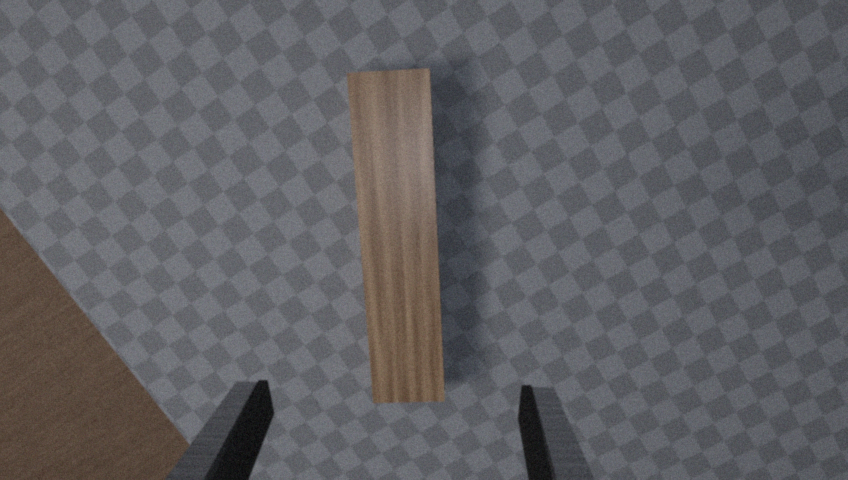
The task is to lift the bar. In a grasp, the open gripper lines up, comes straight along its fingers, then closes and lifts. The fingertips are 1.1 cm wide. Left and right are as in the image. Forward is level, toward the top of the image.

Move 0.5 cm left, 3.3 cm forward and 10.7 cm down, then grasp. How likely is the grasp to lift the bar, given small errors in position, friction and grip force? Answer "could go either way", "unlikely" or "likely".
unlikely

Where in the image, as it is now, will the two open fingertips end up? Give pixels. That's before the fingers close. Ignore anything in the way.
(338, 197) and (472, 197)

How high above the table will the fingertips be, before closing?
2.2 cm
